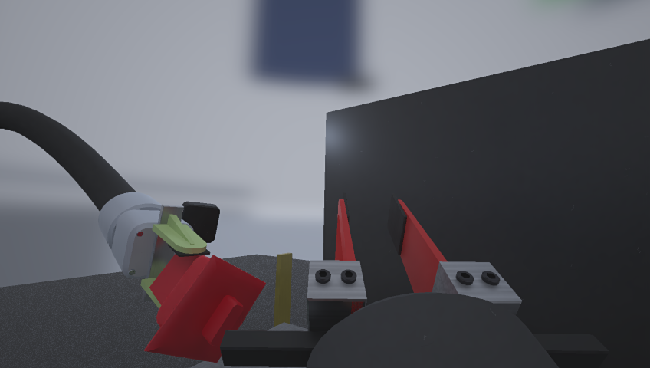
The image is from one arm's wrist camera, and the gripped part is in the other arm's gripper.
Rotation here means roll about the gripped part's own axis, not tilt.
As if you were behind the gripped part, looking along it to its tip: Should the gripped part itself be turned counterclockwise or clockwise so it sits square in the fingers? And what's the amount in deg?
clockwise, 28.8°
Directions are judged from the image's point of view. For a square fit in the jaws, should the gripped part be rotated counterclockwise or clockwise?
counterclockwise
